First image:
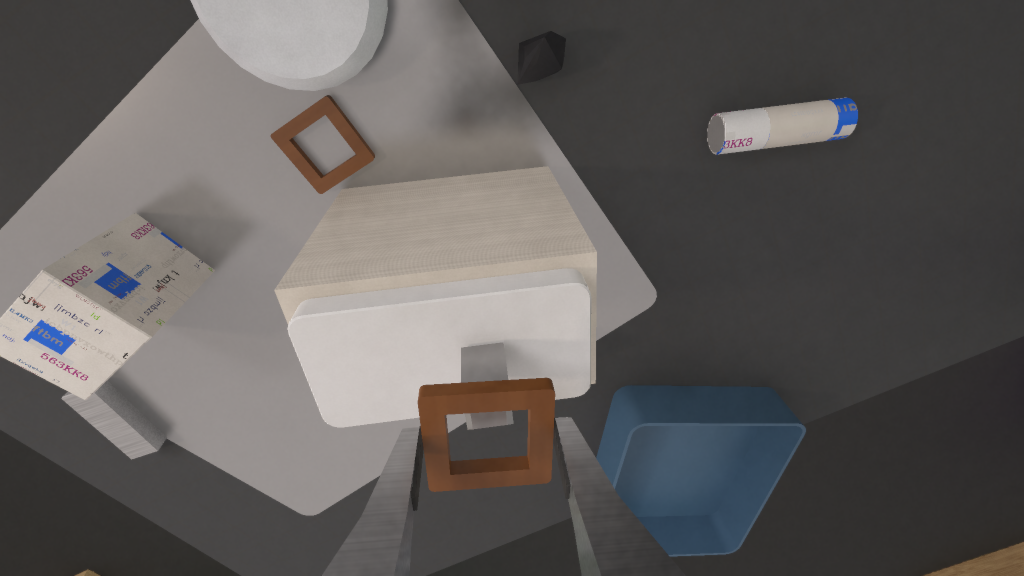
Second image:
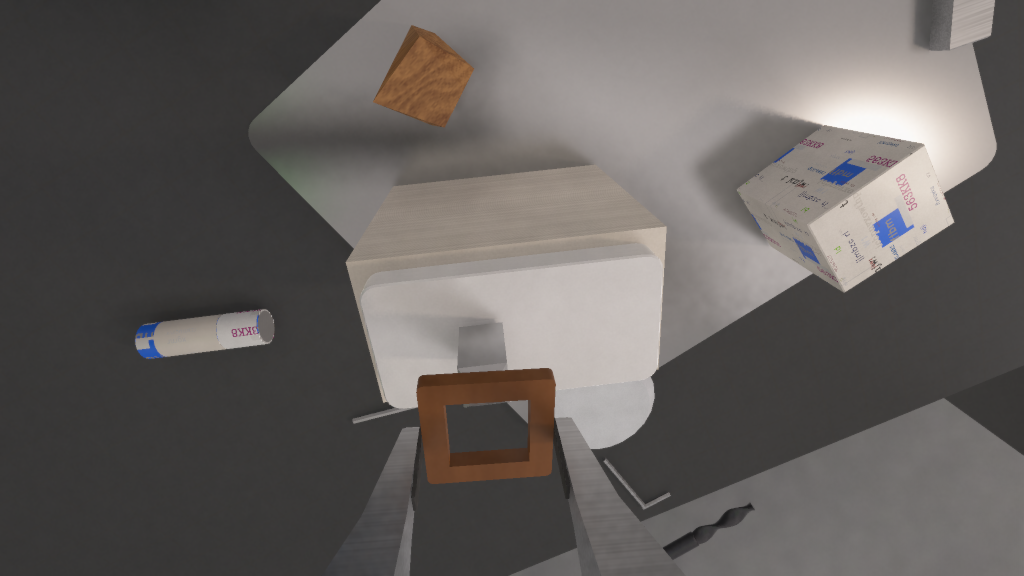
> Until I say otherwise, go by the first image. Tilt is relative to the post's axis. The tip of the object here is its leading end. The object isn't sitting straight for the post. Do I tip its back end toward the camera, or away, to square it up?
Away
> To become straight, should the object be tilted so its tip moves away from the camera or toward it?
It should be tilted so its tip moves toward the camera.
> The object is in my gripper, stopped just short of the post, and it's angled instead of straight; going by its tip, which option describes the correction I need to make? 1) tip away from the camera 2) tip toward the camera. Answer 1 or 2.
2
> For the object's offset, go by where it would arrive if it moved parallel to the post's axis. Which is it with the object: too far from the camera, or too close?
Too close to the camera, 3.7 mm.
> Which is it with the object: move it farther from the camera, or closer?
Move it farther from the camera, 3.7 mm.
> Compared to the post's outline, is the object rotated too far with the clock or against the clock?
with
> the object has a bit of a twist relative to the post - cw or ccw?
cw
